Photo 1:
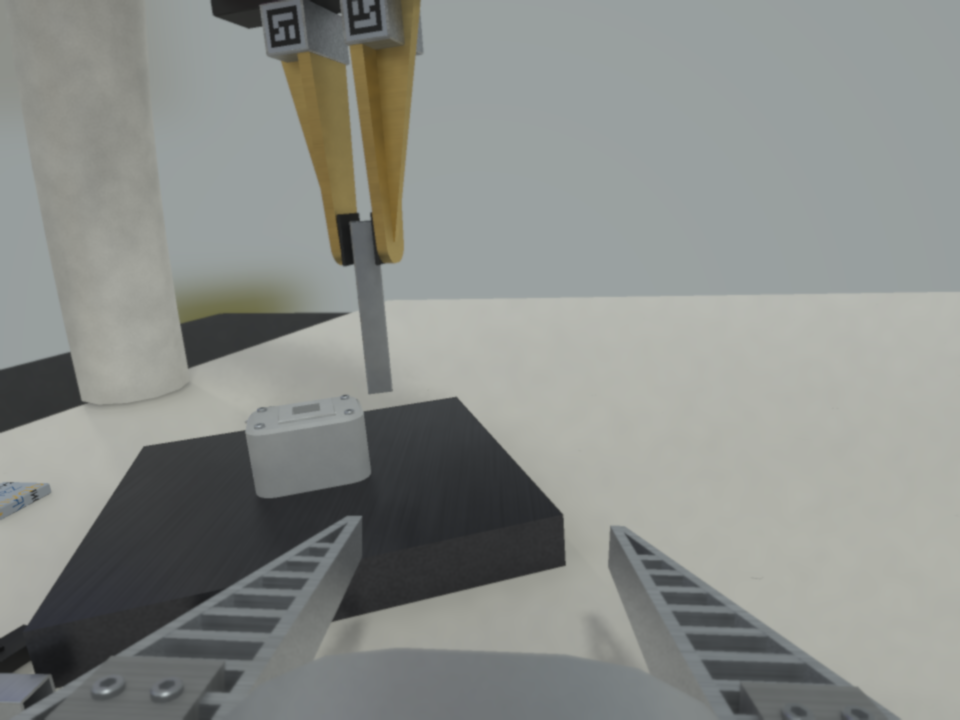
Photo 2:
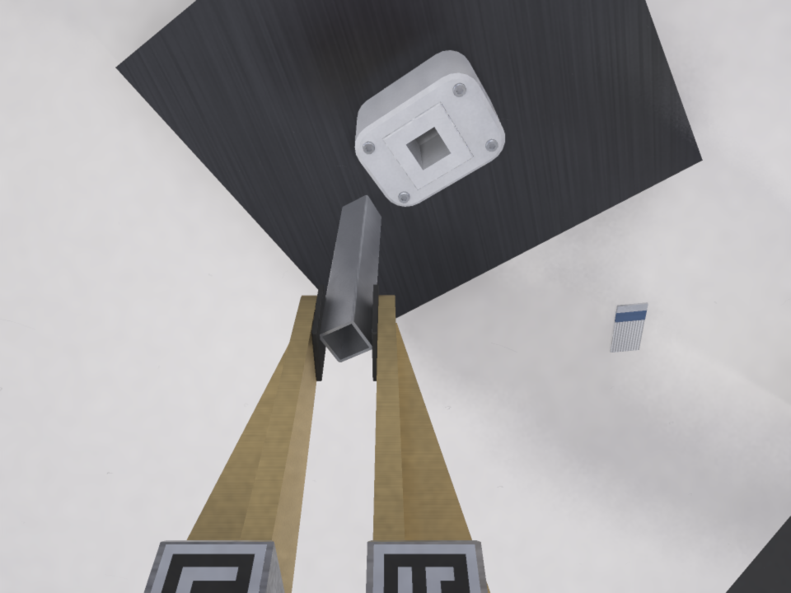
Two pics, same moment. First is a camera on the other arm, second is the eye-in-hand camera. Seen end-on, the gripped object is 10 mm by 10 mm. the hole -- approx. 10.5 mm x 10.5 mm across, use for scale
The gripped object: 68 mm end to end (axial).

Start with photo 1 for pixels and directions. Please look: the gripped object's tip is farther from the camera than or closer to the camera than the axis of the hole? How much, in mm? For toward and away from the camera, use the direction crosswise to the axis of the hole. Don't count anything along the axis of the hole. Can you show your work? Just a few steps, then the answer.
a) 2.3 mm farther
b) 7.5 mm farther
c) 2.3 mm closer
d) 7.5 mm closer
Photo 1: tip at (379, 389), hole at (306, 408)
Photo 2: tip at (361, 212), hole at (428, 149)
Let g be the gap along the axis, d the offset away from photo 1's camera, and s the offset to the right in photo 1
s ≈ 29.8 mm
In photo 1 it looks 3.2 mm out along the axis: 0.96 g + 0.29 d - 0.02 s = 3.2
In photo 2 it looks 16.4 mm out along the axis: 0.4 g + 0.86 d + 0.31 s = 16.4
Solving: g = 1.7 mm, d = 7.5 mm
Final answer: b
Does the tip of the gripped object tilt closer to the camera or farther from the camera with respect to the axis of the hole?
farther
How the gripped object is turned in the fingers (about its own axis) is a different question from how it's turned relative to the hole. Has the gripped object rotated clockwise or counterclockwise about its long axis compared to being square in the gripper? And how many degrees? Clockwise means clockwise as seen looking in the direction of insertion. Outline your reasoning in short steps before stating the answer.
Across its tip, its midline runs from (367, 390) to (392, 387)
Square in the fingers, that would run from (369, 388) to (391, 389)
So it's rolled about 29° counterclockwise
Final answer: 29° counterclockwise
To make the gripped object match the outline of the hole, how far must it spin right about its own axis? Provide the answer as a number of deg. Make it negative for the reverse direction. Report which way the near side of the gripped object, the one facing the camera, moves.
+4
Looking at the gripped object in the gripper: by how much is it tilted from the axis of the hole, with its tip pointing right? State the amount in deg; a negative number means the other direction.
-1
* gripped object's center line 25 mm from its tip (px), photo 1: (373, 330)
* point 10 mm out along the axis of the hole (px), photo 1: (302, 384)
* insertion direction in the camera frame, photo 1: [0.07, 0.97, 0.25]
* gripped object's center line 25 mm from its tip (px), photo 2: (357, 251)
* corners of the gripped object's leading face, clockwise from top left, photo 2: (341, 207), (367, 194), (382, 218), (356, 230)
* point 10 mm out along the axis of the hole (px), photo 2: (430, 162)
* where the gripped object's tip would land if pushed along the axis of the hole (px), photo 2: (362, 210)
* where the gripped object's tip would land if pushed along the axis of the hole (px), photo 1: (380, 392)
